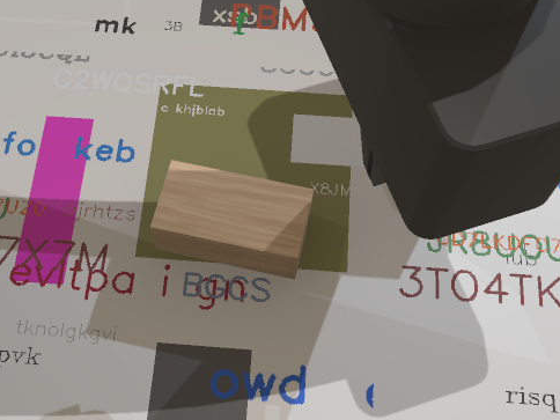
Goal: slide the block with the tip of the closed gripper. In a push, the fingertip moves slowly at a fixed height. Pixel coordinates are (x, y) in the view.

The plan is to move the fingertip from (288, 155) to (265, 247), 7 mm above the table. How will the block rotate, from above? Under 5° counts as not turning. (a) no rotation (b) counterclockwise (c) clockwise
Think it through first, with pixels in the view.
In the view, it goes mostly down.
The center of mass is at (233, 219). Projected to the push's height, it's at (233, 224).
The push's line passes right of the center of mass.
Pushing down, right of the center of mass, turns it clockwise.
Answer: c
